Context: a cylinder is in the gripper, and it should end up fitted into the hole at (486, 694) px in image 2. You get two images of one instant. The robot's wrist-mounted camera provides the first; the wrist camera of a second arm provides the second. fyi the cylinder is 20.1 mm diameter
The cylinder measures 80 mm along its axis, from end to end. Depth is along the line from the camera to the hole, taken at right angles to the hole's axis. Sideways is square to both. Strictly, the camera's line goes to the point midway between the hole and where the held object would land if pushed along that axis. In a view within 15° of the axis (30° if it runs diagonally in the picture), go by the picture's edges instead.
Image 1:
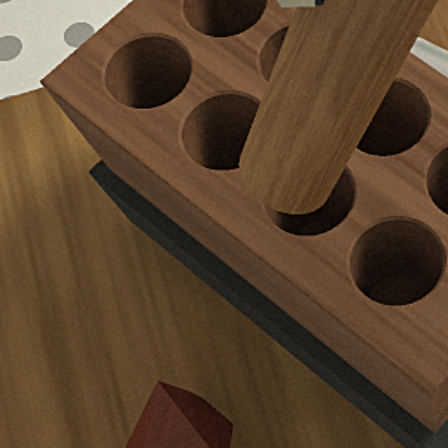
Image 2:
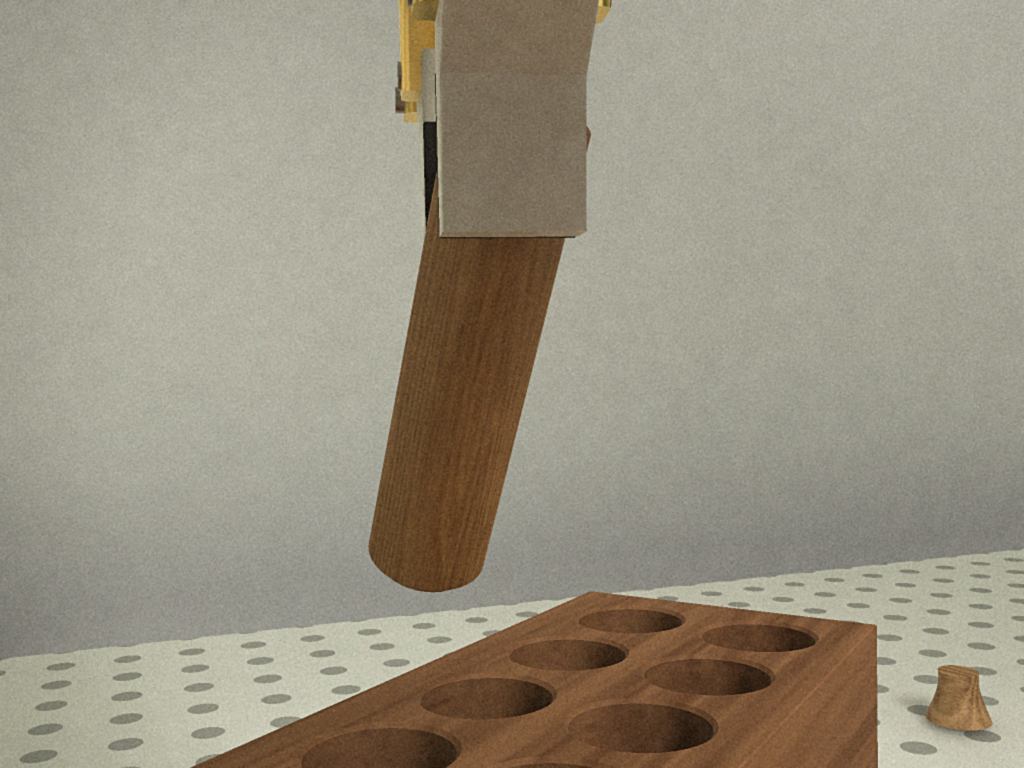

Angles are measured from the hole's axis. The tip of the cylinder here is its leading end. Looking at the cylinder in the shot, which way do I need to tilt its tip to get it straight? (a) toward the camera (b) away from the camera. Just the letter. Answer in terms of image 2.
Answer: a
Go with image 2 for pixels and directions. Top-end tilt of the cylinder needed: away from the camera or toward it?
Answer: The top end needs tilting 26.9° away from the camera.
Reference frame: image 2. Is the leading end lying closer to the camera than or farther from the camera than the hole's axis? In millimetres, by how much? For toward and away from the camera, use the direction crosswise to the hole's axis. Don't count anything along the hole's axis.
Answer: Closer, 0.2 mm
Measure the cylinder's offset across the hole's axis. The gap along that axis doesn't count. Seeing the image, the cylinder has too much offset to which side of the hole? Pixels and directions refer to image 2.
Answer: The left
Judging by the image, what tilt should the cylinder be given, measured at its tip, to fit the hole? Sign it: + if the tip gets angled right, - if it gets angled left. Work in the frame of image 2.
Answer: 11.4°
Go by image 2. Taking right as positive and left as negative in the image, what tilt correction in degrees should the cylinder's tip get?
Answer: 11.4°
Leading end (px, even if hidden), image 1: (283, 180)
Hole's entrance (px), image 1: (308, 193)
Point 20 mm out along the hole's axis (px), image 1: (292, 148)
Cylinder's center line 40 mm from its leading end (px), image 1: (347, 43)
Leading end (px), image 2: (424, 561)
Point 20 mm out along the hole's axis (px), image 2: (484, 580)
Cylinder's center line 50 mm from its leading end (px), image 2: (481, 300)
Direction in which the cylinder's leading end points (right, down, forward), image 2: [-0.21, 0.87, 0.45]
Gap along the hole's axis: 23.7 mm
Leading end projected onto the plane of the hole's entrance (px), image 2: (427, 697)
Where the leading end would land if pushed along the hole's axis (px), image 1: (303, 230)
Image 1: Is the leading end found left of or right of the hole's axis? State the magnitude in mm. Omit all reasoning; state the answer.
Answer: Left, 4.4 mm
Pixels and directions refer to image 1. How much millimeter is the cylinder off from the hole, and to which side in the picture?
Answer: 4.4 mm to the left
